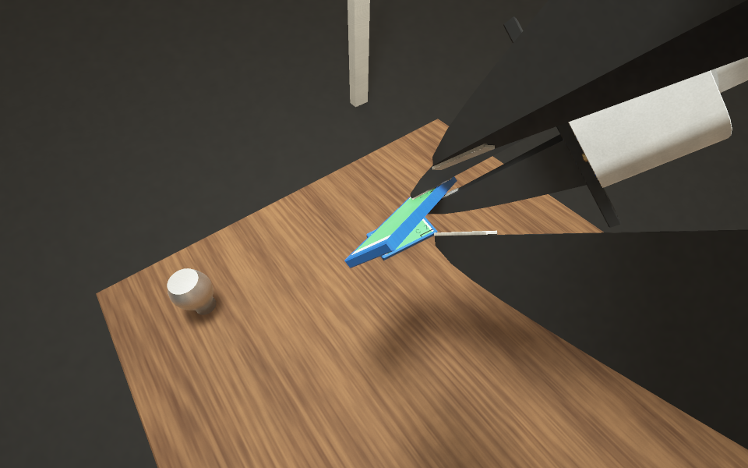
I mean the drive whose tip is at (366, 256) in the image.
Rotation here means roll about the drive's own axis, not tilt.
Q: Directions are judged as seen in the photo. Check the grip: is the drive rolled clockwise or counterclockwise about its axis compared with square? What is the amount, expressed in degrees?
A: Counterclockwise, 2°

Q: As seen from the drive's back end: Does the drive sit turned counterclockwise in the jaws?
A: No

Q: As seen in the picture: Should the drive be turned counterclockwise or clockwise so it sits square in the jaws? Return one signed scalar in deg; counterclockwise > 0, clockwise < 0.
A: -2

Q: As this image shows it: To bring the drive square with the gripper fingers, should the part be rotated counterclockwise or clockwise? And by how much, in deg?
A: Clockwise, 2°
